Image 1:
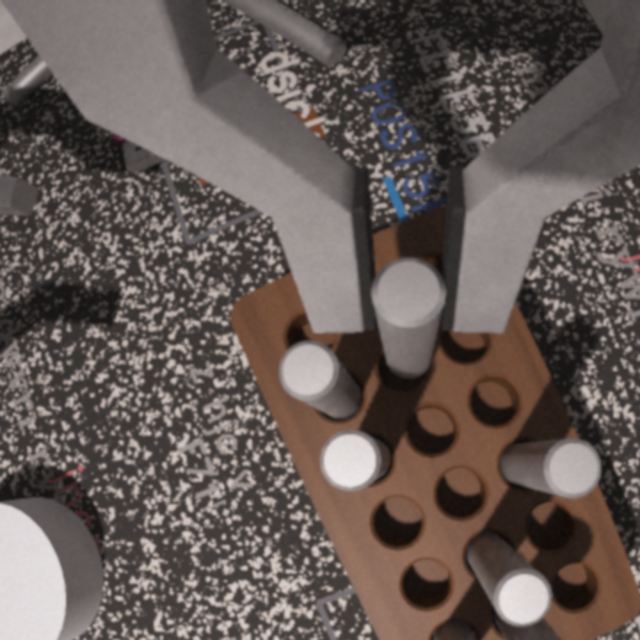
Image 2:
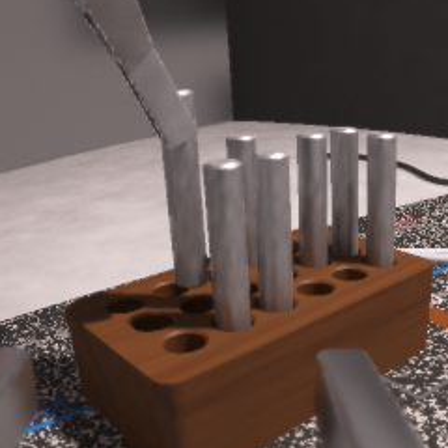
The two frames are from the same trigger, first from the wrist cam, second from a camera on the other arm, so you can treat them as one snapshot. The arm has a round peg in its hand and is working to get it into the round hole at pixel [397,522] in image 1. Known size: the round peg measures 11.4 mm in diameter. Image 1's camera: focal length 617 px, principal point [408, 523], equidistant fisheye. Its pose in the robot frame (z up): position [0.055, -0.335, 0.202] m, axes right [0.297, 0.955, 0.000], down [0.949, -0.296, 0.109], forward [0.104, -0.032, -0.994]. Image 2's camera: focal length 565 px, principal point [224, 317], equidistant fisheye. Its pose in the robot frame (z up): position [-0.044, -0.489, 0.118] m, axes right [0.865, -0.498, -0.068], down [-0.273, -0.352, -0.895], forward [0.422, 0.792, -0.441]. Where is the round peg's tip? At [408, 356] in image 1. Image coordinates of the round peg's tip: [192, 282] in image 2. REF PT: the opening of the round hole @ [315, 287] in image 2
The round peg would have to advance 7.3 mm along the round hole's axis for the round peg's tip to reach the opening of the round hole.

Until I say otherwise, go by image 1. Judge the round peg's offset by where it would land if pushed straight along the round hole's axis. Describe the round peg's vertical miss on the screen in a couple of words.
Too far up

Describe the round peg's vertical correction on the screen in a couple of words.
Move it down

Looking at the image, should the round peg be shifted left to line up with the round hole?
Yes

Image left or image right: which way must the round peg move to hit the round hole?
Image left

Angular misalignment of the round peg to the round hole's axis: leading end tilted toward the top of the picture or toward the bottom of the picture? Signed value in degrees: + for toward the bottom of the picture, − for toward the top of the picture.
0

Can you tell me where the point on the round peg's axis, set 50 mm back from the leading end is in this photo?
[408, 311]

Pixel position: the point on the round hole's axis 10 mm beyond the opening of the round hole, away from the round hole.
[397, 526]

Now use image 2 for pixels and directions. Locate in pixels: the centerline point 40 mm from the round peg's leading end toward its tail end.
[181, 167]

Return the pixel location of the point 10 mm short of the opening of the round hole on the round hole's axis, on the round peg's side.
[314, 261]

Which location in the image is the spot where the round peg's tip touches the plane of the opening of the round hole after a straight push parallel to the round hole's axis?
[194, 302]

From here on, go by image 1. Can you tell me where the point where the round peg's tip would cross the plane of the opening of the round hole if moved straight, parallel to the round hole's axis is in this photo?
[408, 361]

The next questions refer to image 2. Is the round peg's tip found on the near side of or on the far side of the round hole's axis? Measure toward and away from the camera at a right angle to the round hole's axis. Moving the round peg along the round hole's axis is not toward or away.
near side

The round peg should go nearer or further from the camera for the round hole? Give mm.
Further, 7.9 mm.

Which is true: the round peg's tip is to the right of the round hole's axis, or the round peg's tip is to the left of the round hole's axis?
left
